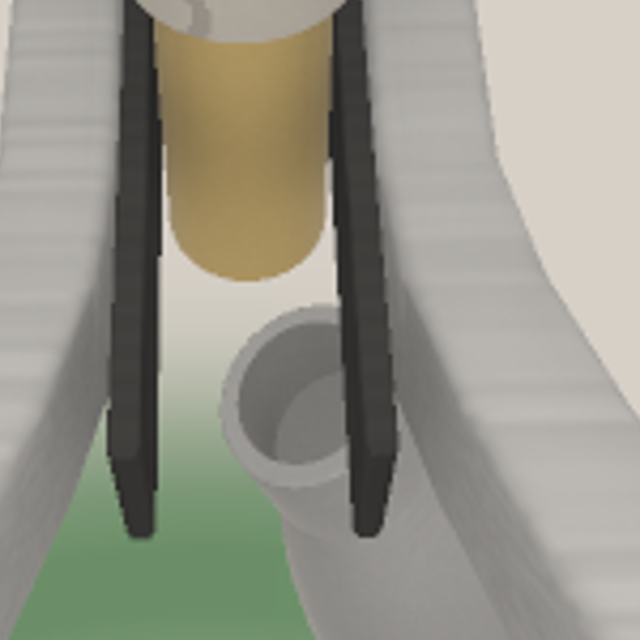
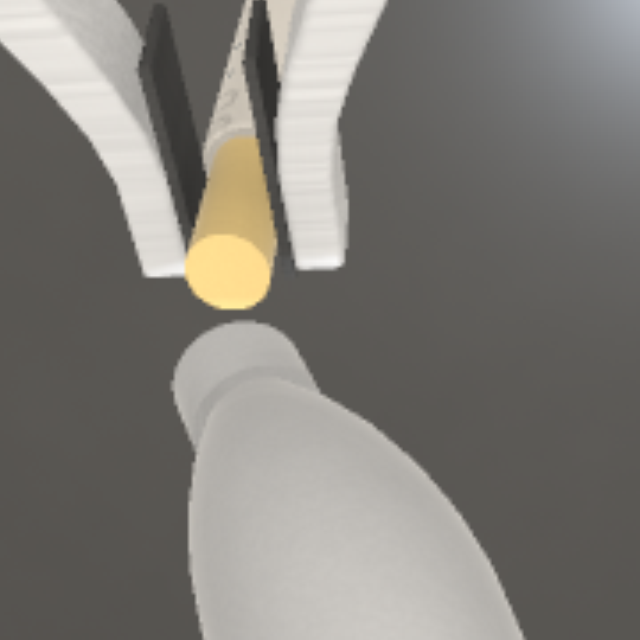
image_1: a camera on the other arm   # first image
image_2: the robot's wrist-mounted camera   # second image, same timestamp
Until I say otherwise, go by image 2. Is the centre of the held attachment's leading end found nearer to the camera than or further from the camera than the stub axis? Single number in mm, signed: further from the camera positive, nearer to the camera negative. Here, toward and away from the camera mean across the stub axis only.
-2.5
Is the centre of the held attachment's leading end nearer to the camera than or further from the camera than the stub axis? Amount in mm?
2.5 mm nearer
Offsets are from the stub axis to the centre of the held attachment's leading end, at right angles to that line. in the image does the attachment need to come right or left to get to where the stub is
left
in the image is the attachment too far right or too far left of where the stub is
too far right
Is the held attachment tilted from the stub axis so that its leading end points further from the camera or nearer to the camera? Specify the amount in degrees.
9 deg further
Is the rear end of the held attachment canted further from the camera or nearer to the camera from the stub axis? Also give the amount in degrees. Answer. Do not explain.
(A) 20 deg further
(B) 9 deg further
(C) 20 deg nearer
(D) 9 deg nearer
D
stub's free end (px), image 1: (247, 210)
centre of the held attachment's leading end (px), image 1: (305, 390)
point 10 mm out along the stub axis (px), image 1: (248, 278)
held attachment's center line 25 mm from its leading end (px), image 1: (394, 509)
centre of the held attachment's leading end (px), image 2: (238, 380)
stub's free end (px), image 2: (227, 273)
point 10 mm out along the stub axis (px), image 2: (218, 311)
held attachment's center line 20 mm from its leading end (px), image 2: (280, 467)
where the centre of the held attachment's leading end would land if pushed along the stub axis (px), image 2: (260, 266)
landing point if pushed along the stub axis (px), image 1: (310, 219)
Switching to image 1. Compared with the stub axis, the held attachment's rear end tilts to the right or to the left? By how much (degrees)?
21 deg right
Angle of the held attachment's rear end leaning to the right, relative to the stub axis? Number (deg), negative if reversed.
21
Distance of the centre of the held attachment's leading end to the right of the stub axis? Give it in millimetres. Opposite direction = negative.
5.0
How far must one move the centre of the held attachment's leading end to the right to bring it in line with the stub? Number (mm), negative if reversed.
-5.0
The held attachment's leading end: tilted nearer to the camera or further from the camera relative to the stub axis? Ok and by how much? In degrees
1 deg further
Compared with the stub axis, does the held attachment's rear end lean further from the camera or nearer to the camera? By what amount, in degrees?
1 deg nearer
